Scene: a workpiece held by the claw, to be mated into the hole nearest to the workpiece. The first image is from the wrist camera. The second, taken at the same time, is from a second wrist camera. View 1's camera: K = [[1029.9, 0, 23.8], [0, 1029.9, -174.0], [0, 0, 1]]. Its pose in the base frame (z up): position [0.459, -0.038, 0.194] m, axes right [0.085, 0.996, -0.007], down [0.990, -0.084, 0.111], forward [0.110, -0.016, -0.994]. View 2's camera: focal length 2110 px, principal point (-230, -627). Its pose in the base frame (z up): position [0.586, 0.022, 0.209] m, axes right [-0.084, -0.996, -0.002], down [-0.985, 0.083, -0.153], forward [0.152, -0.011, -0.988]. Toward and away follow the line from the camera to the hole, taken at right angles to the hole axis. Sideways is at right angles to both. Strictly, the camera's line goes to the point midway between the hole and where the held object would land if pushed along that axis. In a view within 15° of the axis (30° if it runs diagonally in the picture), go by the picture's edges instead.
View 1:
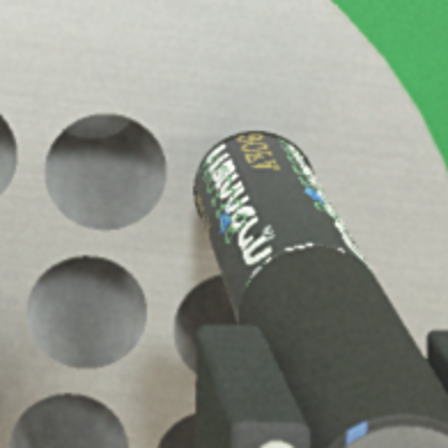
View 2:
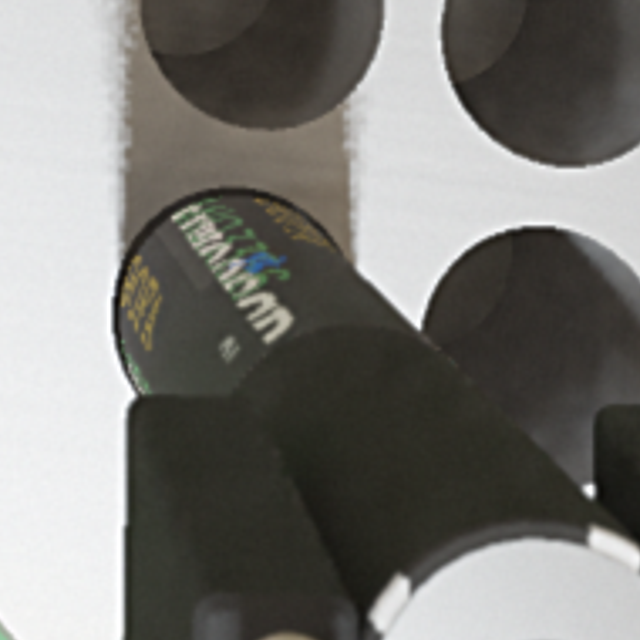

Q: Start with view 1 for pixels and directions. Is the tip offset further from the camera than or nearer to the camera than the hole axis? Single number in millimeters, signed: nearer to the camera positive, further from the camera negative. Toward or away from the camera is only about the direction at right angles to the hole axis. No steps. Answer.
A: 0.2

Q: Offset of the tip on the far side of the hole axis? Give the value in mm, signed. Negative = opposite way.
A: -0.2
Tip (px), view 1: (253, 189)
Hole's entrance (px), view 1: (254, 189)
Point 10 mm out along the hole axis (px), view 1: (269, 220)
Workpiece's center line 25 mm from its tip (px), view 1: (294, 276)
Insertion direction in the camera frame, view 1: [0.01, -0.11, 0.99]
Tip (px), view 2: (238, 320)
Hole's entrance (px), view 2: (236, 318)
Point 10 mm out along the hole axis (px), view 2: (266, 358)
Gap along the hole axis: 0.2 mm
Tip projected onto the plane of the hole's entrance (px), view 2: (238, 320)
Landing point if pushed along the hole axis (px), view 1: (253, 188)
